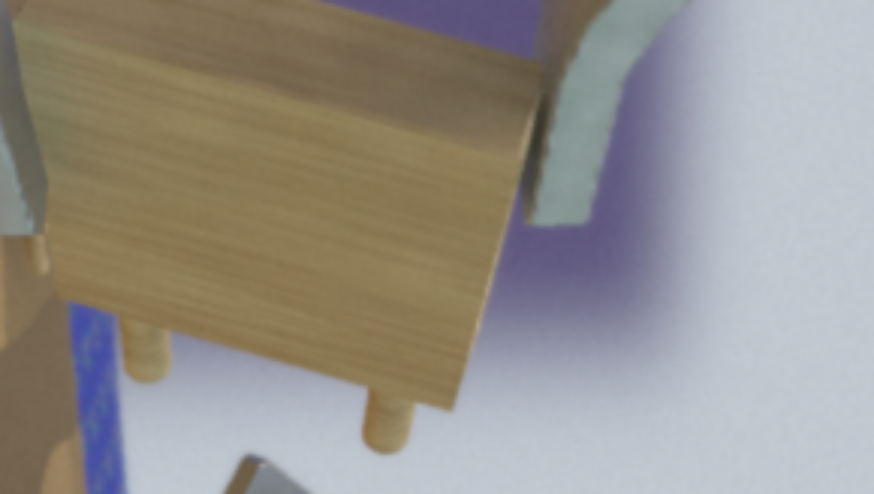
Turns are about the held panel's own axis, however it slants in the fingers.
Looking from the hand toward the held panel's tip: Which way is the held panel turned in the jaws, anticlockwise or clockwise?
Clockwise

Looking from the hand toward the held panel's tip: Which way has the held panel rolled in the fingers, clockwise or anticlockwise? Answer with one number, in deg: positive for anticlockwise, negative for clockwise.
-18

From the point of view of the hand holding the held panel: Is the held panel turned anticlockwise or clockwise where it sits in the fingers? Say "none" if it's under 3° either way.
Clockwise

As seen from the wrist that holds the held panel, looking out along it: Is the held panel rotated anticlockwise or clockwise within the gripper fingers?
Clockwise
